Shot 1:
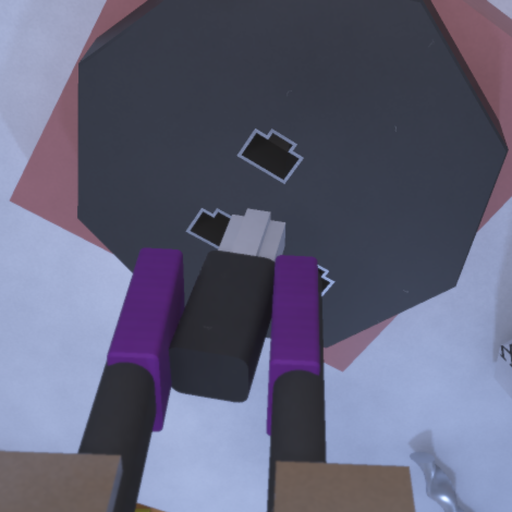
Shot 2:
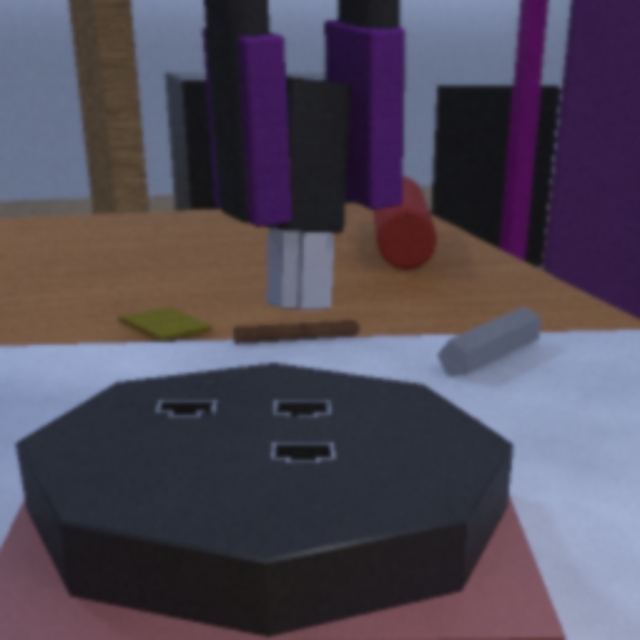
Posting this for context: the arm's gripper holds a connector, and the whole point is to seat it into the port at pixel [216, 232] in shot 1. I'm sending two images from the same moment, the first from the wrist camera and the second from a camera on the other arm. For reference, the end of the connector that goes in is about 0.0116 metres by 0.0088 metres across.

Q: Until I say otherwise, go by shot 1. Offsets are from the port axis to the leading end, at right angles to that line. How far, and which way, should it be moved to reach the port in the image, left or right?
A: 9.6 mm left
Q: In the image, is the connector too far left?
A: No
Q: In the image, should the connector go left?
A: Yes
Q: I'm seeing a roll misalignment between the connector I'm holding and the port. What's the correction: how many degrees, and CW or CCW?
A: 30° CW
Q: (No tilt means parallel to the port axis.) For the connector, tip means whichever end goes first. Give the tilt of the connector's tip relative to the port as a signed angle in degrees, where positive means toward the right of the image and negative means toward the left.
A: +6°
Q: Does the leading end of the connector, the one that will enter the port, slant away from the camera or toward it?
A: toward
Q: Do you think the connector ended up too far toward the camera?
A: Yes
